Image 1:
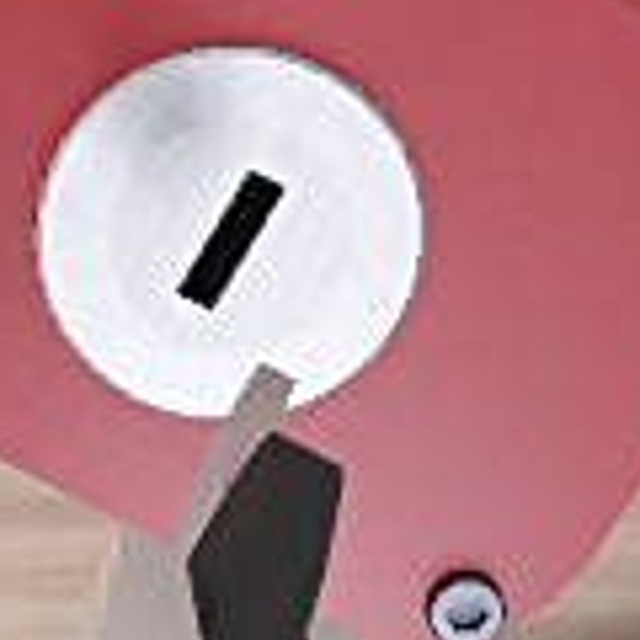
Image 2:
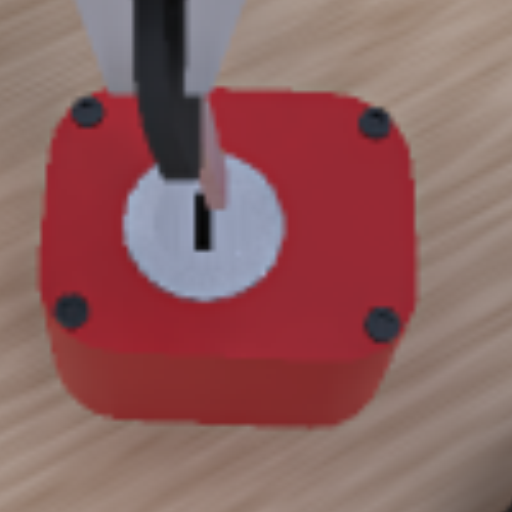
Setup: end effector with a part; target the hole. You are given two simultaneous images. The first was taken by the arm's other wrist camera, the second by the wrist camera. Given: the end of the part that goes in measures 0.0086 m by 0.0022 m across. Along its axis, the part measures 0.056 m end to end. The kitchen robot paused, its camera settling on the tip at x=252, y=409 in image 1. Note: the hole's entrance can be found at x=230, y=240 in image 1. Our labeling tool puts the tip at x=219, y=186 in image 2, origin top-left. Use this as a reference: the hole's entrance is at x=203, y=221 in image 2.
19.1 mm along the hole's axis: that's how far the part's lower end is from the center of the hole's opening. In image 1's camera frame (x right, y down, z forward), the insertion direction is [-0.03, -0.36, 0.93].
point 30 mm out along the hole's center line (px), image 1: x=272, y=418
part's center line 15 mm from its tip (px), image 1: x=221, y=513
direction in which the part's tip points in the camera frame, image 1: [0.15, -0.35, 0.93]
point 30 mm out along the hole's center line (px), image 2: x=210, y=126
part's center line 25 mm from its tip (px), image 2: x=193, y=110
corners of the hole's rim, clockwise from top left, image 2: x=195, y=192, x=213, y=193, x=211, y=250, x=193, y=249
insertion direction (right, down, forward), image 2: [0.00, 0.49, 0.87]
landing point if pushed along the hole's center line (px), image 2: x=214, y=242
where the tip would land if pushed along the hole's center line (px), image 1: x=228, y=298
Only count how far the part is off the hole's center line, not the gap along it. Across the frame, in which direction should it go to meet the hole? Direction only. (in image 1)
right
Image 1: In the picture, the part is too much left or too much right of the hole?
Too much left
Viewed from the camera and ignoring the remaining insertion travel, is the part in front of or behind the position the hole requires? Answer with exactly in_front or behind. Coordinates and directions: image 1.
behind
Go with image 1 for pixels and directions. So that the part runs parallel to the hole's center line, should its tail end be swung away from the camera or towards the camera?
away
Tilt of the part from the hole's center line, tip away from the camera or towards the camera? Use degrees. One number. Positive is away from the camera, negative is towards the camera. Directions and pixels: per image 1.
3
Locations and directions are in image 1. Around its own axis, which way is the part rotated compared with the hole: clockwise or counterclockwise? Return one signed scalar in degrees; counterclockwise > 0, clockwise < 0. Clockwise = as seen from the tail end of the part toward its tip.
3
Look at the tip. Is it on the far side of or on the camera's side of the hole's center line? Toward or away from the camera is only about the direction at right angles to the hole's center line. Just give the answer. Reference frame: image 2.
camera's side
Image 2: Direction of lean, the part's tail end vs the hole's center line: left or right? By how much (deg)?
left, 9°
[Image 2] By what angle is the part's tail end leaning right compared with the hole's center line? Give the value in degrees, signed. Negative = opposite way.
-9
